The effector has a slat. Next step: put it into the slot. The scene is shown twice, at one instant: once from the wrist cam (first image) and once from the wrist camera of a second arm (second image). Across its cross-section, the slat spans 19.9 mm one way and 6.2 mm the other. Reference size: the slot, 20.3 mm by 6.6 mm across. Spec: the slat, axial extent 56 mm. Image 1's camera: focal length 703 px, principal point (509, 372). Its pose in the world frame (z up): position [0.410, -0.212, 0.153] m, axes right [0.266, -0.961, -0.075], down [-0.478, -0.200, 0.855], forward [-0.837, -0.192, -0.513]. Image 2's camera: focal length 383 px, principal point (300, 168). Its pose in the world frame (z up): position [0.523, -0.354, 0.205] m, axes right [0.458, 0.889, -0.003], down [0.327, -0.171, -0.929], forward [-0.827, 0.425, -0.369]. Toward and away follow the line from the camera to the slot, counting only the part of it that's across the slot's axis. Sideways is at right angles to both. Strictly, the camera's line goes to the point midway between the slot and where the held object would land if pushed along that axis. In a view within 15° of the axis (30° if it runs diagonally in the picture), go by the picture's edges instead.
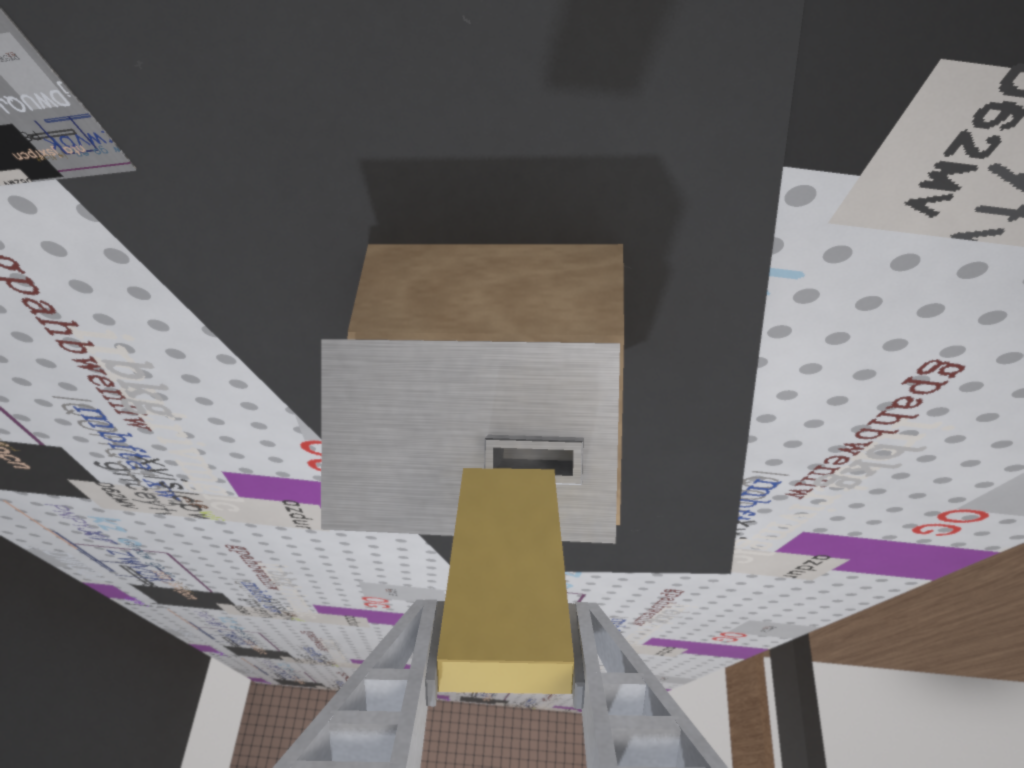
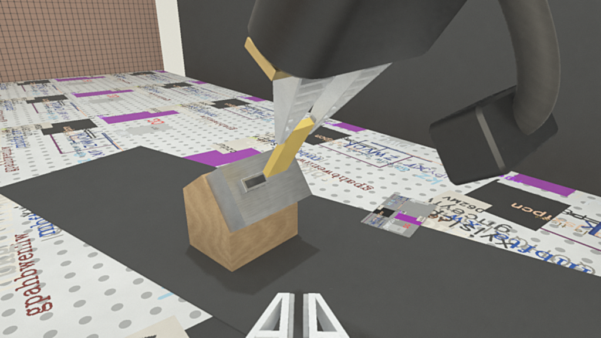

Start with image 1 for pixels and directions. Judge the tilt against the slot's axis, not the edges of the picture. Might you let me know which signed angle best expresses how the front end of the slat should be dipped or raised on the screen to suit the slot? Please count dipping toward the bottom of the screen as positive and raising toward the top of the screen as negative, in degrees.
+19.2°
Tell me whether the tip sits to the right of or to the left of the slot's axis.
left
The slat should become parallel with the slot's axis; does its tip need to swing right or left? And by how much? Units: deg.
right, 5.8 degrees
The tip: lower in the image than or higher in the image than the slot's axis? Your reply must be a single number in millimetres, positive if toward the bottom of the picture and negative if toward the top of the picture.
0.2
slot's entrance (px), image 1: (532, 461)
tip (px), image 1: (508, 480)
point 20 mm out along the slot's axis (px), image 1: (525, 477)
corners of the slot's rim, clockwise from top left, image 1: (493, 447), (573, 450), (573, 476), (492, 473)
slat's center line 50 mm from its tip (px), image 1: (505, 647)
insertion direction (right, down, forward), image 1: [0.11, -0.05, 0.99]
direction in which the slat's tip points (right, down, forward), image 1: [0.01, -0.37, 0.93]
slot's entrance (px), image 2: (255, 181)
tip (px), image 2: (274, 170)
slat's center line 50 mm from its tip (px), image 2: (298, 129)
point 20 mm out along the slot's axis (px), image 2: (269, 173)
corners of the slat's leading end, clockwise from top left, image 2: (262, 171), (282, 164), (286, 170), (266, 178)
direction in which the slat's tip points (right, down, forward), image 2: [-0.37, 0.56, 0.74]
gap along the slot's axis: 23.3 mm
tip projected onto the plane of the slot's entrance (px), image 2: (258, 179)
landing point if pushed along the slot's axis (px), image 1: (519, 462)
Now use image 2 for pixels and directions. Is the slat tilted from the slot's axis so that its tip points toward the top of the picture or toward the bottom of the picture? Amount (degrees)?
down, 19.7 degrees
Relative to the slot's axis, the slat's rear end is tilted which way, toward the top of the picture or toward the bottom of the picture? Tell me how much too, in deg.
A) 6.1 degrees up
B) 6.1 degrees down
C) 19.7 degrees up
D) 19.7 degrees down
C
